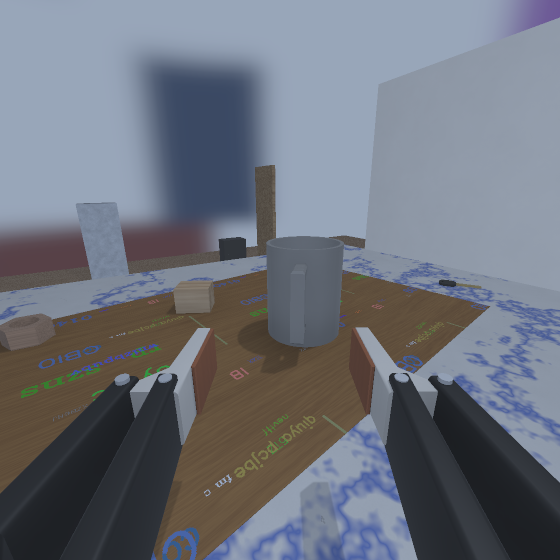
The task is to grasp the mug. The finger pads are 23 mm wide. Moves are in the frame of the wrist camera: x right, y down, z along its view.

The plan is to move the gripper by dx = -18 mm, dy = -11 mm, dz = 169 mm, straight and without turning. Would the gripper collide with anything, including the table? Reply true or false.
true

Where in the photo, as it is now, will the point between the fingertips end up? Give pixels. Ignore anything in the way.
(264, 301)

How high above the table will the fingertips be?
32 mm
